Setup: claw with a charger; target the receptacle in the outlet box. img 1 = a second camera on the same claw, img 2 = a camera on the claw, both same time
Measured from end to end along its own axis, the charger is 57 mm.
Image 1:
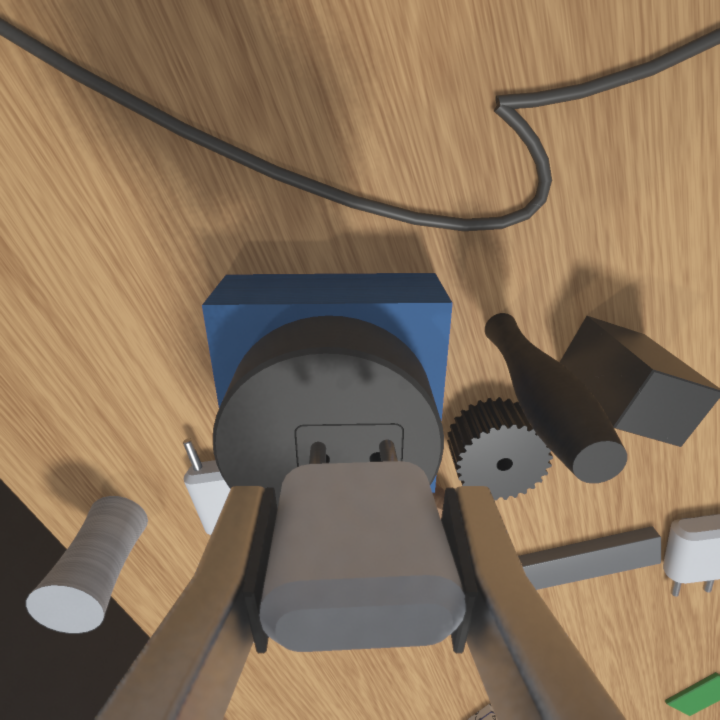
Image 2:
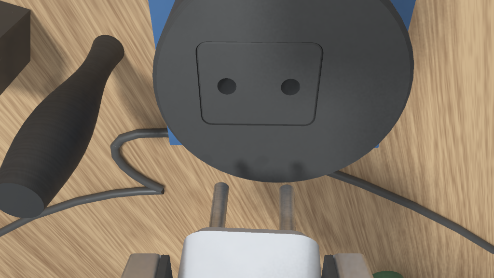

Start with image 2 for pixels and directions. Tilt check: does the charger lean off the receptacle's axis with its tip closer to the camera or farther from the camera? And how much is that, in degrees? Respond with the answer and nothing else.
7 degrees closer
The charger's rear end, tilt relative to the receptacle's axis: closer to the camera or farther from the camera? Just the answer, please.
farther
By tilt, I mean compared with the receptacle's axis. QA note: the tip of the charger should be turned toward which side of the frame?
Left
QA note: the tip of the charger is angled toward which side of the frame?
Right
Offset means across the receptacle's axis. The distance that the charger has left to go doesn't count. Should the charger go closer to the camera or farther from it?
Closer
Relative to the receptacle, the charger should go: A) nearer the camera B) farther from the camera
A
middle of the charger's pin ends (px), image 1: [352, 446]
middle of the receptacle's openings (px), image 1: [349, 459]
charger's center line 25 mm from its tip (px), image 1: [356, 503]
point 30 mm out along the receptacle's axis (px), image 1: [350, 527]
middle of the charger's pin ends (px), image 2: [254, 186]
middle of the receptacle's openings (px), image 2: [258, 86]
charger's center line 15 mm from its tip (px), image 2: [251, 231]
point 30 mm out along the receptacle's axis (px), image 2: [258, 152]
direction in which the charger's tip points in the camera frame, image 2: [0.05, -0.72, 0.70]
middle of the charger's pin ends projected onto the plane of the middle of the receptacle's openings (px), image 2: [254, 141]
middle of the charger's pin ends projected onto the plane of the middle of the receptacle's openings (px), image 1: [351, 406]
